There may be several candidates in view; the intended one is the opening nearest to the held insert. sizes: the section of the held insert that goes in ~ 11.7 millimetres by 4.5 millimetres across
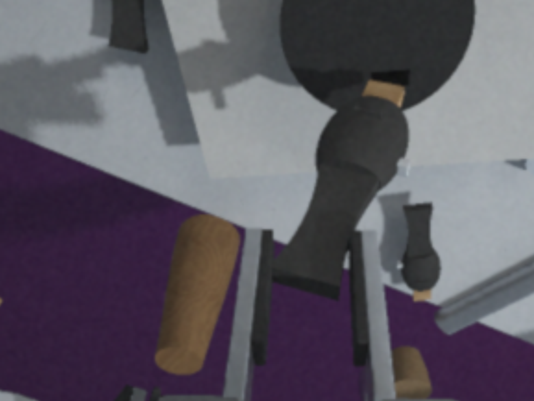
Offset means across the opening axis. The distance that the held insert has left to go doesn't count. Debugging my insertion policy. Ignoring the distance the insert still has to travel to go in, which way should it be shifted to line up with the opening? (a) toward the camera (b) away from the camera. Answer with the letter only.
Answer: b

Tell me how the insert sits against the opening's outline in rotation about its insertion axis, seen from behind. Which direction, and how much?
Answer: Clockwise, 6.4 degrees

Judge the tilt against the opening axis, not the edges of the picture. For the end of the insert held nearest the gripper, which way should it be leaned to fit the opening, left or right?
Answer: right

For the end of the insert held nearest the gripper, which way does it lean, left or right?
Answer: left

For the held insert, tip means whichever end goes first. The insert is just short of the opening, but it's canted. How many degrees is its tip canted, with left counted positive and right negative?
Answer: -19.8°

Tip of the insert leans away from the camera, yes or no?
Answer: No

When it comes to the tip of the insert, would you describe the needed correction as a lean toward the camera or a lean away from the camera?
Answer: Away

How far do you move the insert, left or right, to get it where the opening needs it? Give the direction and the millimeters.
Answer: 1.8 mm right
